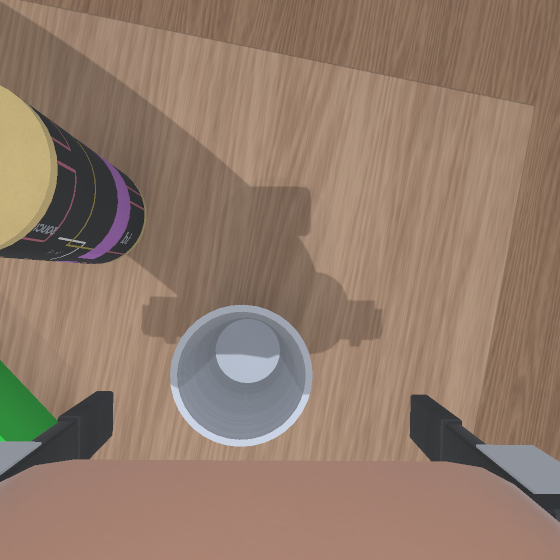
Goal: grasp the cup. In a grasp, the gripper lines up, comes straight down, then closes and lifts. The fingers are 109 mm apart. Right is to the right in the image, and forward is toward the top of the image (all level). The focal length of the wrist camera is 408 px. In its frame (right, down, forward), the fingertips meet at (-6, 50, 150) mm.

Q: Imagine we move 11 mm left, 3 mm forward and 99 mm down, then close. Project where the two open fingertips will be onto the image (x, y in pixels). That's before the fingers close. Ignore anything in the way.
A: (155, 353) and (334, 356)

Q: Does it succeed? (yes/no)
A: yes
